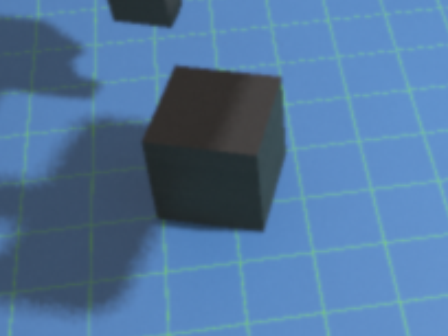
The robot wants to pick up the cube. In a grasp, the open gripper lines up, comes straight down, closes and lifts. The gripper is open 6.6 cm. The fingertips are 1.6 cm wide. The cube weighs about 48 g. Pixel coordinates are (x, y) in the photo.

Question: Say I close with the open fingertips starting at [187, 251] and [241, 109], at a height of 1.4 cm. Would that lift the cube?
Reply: Yes.
